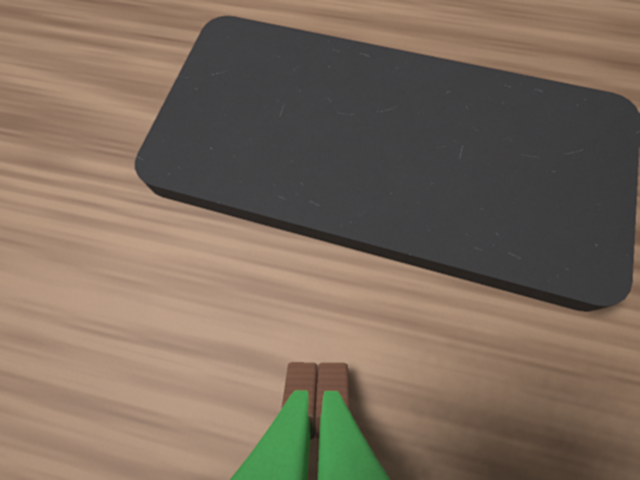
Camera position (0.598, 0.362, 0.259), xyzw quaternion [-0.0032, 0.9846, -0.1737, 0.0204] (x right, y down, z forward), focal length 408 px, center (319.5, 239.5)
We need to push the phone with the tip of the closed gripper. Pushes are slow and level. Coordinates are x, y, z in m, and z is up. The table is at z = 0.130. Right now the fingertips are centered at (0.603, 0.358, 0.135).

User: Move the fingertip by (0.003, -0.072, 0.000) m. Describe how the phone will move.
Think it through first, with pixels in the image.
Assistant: The push goes from (318, 373) to (311, 156).
In the image, it goes mostly up.
The center of mass is at (384, 145).
The push's line passes left of the center of mass.
Pushing up, left of the center of mass, turns it clockwise.
Answer: It slides, and turns clockwise by about 20° (seen from above).

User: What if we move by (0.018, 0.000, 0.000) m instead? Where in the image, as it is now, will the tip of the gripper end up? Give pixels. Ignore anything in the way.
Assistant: (258, 372)

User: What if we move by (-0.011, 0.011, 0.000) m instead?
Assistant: (356, 417)
